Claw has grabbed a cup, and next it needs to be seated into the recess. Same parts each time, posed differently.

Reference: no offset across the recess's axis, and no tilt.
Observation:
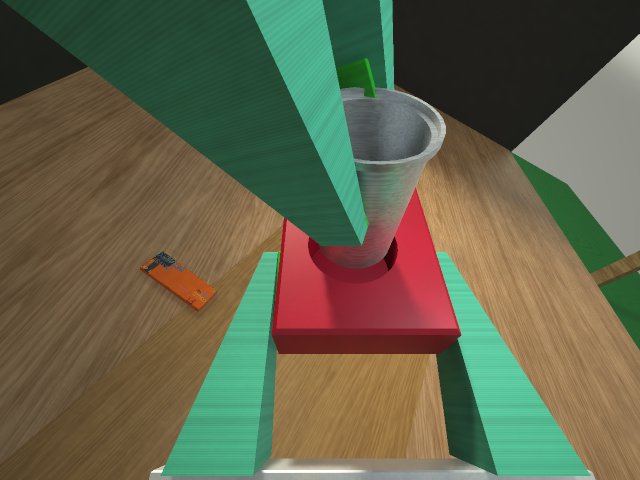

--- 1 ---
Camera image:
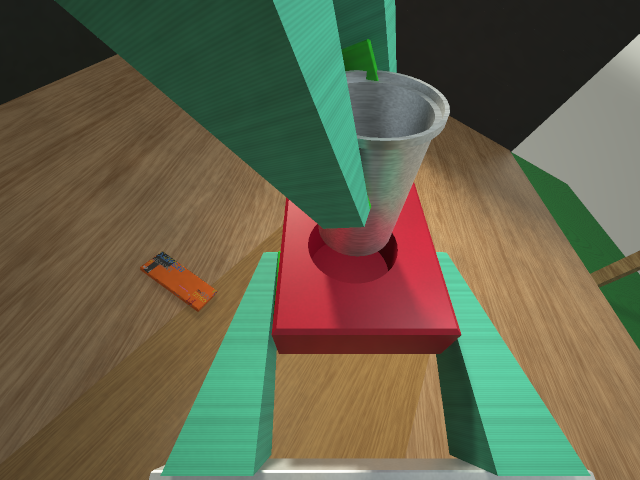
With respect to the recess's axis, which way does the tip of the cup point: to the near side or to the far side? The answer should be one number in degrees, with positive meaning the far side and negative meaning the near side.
0
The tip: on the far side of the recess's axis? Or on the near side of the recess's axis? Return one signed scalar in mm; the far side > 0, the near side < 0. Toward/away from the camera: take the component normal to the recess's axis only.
2.6
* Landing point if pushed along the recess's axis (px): (352, 238)

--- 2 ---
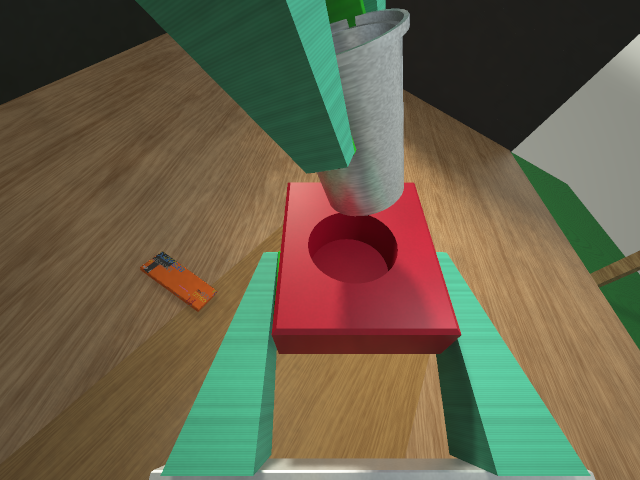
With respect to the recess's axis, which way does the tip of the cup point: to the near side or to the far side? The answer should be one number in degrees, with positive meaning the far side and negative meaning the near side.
-3
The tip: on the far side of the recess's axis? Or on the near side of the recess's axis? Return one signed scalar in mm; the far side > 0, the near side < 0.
9.7
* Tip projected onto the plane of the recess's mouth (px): (359, 224)

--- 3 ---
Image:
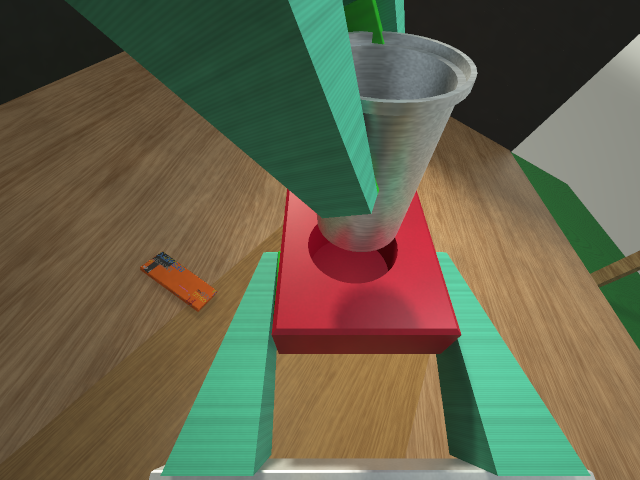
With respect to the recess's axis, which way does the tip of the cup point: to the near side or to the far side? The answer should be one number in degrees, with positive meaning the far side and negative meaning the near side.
0
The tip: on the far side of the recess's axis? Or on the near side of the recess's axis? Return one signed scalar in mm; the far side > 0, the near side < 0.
-2.8
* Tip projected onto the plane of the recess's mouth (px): (352, 250)

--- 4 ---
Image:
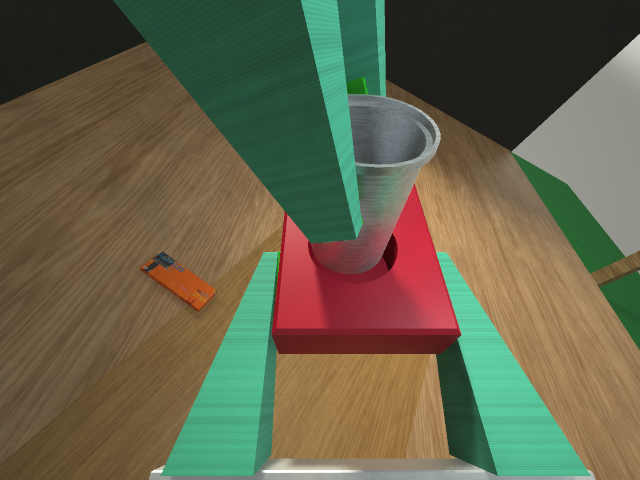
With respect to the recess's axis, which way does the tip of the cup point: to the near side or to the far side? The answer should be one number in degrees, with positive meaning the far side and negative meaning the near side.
-2
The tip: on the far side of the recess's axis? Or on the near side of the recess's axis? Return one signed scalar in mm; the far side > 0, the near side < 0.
-2.0
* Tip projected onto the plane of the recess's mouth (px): (346, 248)

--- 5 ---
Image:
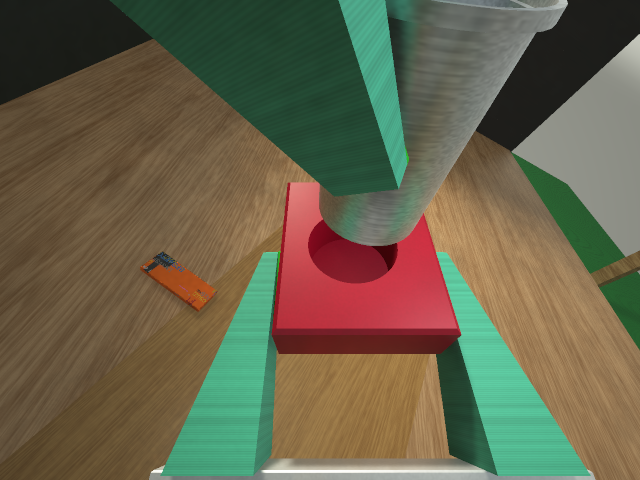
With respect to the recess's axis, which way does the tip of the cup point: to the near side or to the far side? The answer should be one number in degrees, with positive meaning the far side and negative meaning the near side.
-2
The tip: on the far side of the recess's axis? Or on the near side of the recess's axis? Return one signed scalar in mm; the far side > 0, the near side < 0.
-10.1
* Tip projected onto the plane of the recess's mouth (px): (356, 268)

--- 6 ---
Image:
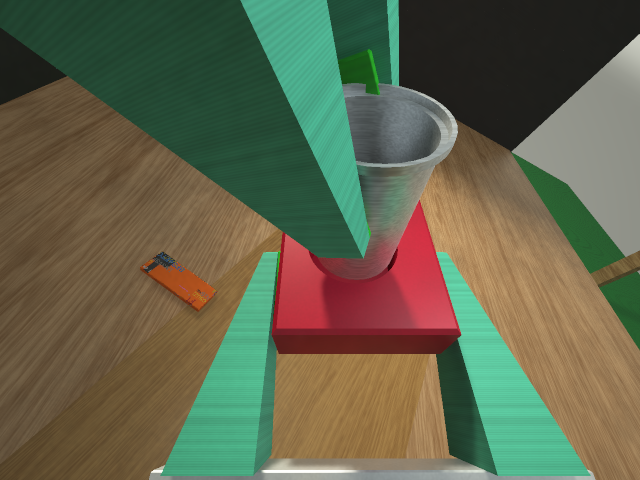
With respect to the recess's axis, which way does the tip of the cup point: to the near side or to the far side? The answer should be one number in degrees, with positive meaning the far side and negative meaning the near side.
-1
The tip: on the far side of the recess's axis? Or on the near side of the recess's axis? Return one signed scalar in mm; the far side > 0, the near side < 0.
-6.4
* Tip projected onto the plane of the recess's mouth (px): (351, 258)

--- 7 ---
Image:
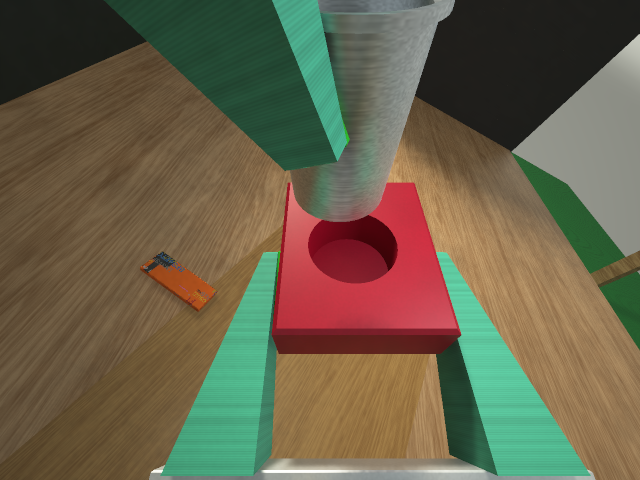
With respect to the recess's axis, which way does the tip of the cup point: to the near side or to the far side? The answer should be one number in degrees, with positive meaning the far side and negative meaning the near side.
0
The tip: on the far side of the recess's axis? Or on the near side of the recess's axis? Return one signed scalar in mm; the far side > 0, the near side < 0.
-1.6
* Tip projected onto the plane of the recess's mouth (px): (334, 245)
